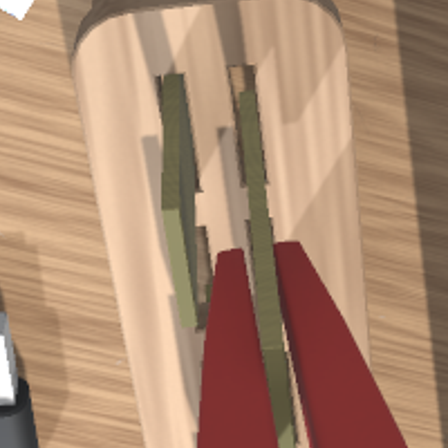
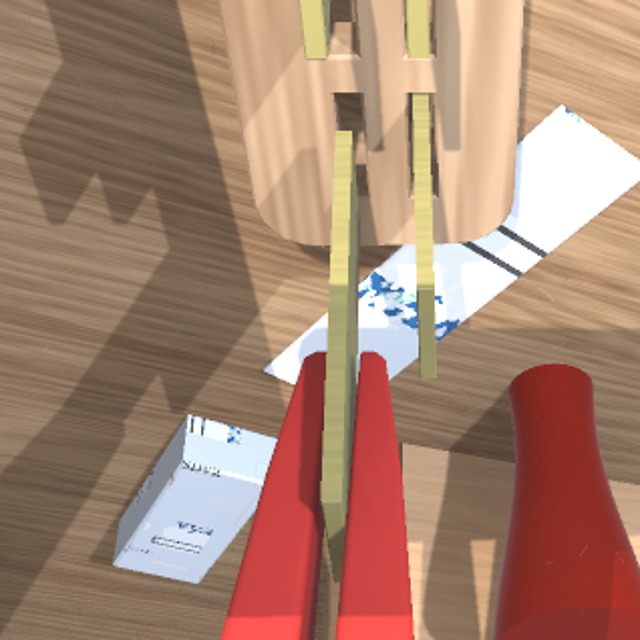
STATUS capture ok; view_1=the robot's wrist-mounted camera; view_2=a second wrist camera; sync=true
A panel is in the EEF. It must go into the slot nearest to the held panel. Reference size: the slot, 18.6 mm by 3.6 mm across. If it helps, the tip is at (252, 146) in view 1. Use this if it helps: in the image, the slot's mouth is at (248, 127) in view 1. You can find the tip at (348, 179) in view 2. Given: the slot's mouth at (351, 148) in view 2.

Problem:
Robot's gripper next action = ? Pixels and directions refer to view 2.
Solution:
It's lined up and straight, so slide it straight in.
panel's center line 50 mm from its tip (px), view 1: (276, 367)
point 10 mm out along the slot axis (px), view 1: (251, 161)
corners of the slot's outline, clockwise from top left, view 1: (227, 68), (253, 65), (267, 182), (242, 185)
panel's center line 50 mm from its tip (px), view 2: (339, 483)
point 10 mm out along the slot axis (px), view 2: (350, 198)
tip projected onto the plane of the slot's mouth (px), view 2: (349, 149)
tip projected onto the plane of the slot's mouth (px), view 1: (250, 126)
